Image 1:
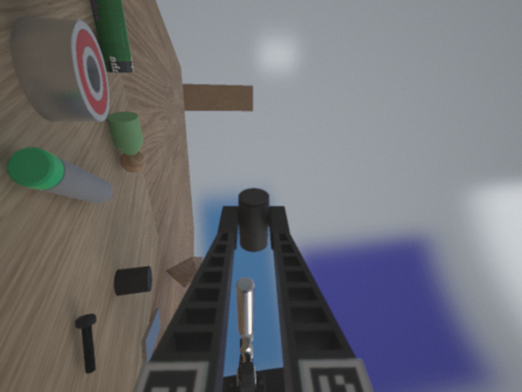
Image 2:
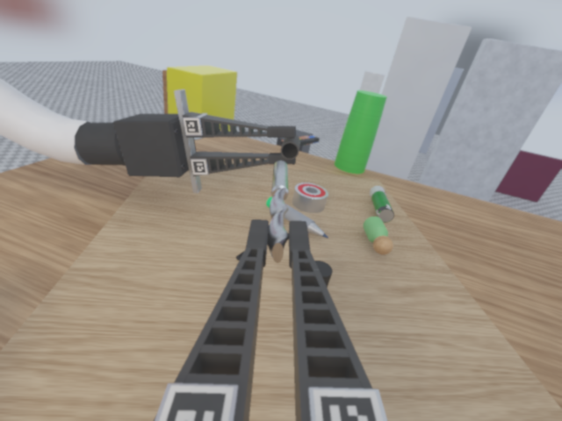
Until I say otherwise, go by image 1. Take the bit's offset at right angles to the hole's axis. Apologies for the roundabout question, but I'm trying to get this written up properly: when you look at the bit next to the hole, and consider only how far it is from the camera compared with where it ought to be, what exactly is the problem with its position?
It's too close to the camera
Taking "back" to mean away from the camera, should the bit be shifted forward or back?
back
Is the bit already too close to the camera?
Yes
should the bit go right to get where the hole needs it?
yes
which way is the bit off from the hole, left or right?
left
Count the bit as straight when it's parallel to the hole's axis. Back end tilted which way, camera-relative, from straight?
Away from the camera.
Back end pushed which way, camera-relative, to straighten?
Toward the camera.
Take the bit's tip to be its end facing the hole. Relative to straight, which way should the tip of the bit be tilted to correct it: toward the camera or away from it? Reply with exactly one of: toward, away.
away
